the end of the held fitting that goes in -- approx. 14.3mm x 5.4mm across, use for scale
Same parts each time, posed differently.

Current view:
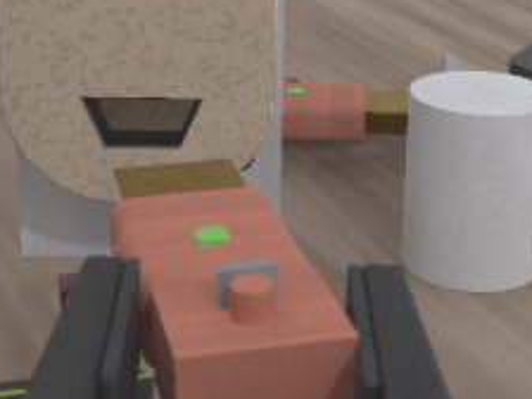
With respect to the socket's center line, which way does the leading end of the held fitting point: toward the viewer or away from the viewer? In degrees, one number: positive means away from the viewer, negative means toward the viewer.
5

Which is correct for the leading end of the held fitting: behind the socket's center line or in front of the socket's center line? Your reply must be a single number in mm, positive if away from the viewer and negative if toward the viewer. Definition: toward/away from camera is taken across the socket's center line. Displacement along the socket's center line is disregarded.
-6.1

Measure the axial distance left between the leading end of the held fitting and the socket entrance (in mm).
35.3 mm

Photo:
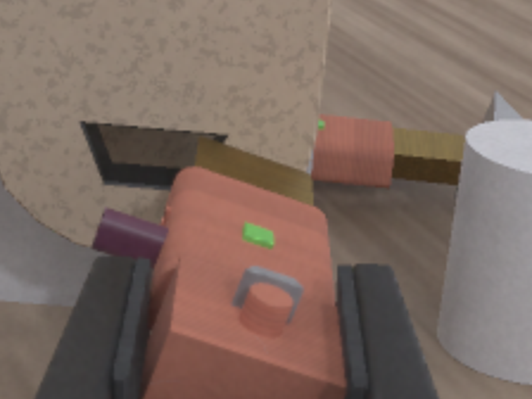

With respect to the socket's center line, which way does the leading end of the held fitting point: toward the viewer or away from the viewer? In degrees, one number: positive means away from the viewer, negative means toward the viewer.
0

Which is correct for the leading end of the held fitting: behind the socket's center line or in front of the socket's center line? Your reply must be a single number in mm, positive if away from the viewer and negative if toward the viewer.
0.3

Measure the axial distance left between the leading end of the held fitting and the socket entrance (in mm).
0.2 mm

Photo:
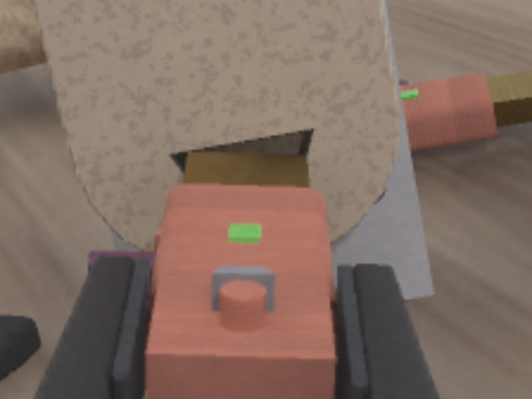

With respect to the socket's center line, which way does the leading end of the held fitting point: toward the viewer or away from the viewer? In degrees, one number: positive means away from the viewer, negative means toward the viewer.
0

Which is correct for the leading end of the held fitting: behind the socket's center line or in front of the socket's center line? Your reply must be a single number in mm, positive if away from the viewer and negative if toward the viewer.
-0.3

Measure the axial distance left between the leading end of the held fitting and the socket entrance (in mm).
1.5 mm

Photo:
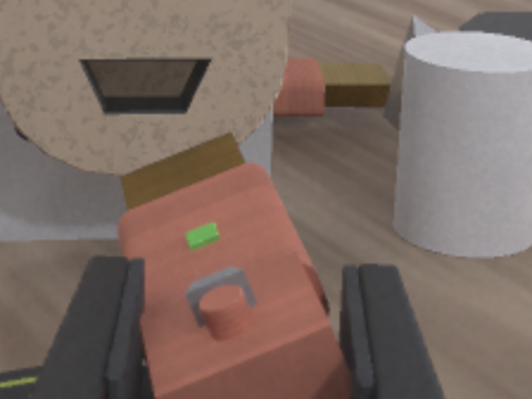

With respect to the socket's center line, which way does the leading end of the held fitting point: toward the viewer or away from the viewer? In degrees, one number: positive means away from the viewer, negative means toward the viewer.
-1

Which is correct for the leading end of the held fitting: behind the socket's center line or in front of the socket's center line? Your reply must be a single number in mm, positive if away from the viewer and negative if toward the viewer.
4.1

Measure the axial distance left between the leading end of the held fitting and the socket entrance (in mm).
23.3 mm

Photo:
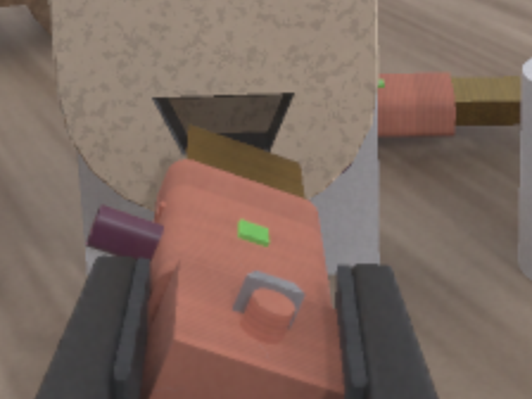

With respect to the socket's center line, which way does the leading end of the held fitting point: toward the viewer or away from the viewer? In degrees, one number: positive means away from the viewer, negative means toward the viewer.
-2

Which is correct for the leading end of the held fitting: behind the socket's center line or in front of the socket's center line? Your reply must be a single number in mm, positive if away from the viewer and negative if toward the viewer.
1.5

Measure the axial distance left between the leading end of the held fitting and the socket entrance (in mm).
8.7 mm
